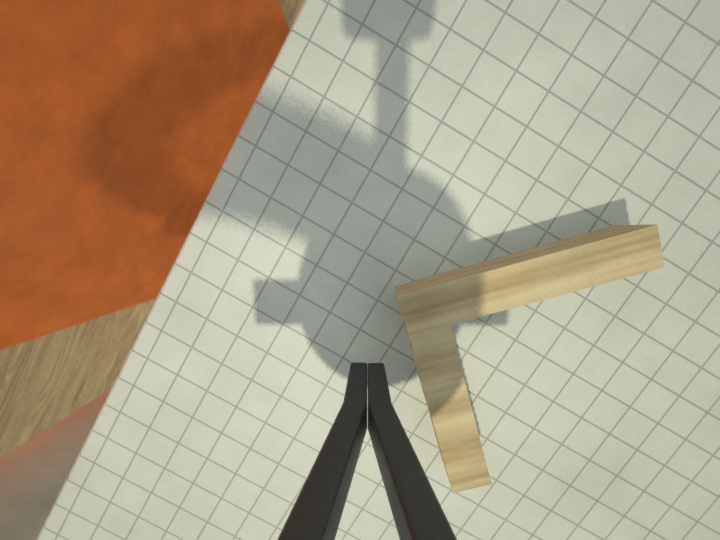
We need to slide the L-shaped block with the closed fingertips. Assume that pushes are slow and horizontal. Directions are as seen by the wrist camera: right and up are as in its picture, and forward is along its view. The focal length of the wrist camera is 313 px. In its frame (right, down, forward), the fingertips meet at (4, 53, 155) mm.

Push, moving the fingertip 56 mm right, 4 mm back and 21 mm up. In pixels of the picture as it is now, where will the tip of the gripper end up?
(483, 335)

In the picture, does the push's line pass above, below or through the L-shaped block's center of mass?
Through it

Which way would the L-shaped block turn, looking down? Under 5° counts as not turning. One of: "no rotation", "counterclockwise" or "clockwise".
no rotation
